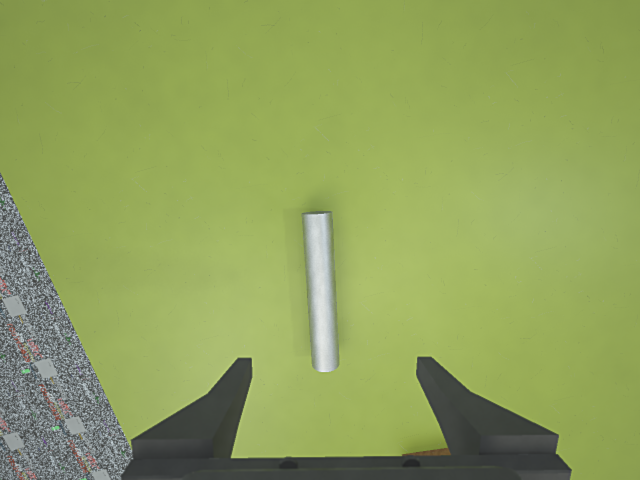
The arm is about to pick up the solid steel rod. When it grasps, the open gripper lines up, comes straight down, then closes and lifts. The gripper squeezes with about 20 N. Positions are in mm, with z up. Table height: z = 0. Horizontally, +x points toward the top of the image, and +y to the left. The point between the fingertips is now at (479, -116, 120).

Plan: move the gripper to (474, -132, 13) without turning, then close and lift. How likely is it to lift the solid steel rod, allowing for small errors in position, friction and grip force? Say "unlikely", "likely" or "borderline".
borderline

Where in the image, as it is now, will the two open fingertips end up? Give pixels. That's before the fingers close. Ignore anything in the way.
(297, 293) and (391, 293)

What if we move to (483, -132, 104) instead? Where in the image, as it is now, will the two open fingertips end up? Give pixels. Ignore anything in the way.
(288, 340) and (437, 339)

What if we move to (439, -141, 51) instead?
(308, 357) and (415, 356)

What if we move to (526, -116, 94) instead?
(258, 258) and (405, 258)

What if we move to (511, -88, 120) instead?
(187, 303) and (361, 302)

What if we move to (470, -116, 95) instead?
(262, 353) and (400, 352)

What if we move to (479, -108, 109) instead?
(241, 353) and (394, 352)

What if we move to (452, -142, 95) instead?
(309, 381) and (444, 380)

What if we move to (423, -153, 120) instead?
(330, 463) and (481, 461)
